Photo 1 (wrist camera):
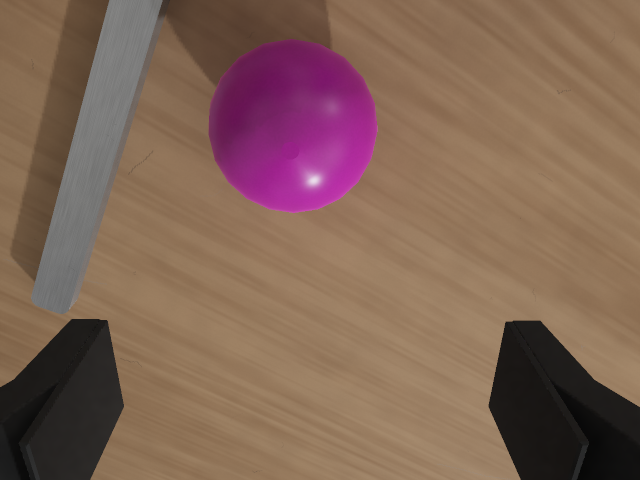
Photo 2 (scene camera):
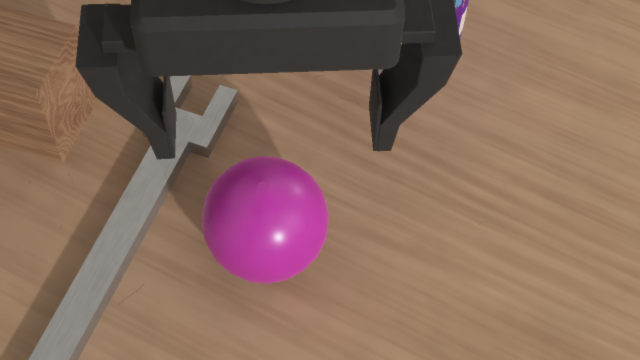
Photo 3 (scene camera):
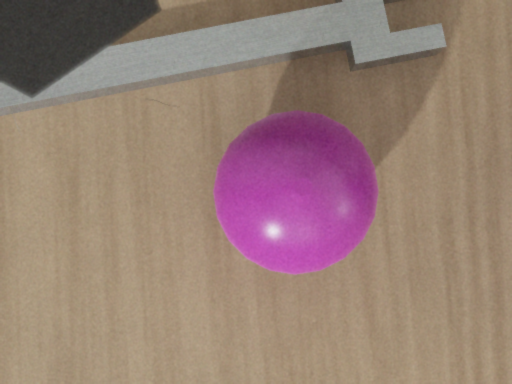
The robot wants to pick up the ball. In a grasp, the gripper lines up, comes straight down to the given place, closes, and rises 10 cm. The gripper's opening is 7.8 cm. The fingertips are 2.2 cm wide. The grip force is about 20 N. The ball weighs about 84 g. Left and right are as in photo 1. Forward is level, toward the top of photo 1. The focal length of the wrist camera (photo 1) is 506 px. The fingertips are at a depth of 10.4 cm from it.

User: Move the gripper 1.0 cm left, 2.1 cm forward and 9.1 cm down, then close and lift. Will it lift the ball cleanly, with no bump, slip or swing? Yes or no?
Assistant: No

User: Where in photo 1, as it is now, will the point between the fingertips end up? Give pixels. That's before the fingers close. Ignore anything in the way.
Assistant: (280, 149)
